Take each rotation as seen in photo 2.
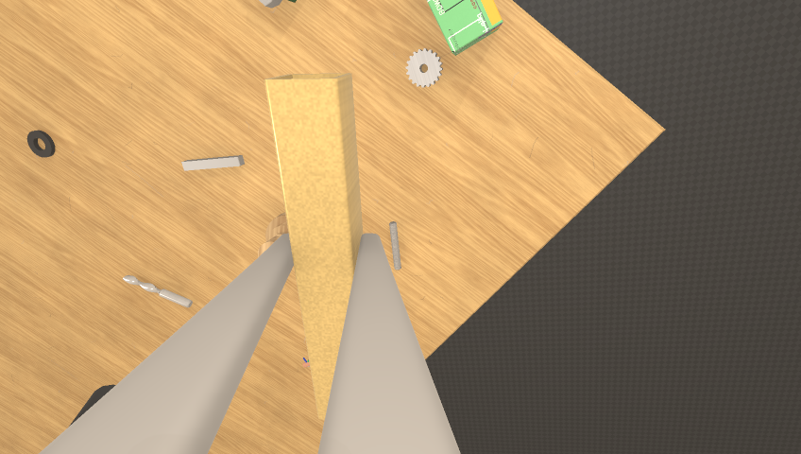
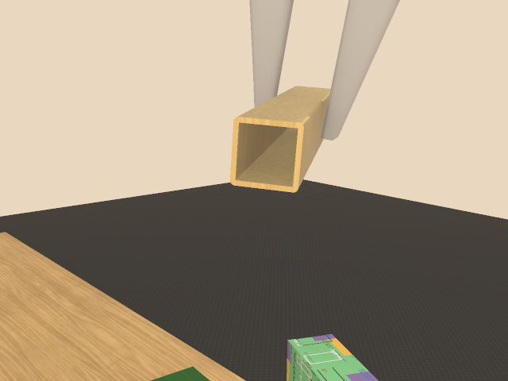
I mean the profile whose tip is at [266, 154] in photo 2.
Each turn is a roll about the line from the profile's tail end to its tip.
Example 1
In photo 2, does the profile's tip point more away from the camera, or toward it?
toward

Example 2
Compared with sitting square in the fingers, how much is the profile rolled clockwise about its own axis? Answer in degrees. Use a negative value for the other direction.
-6

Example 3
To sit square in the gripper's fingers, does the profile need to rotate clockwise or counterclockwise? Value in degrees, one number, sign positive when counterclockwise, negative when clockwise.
-6
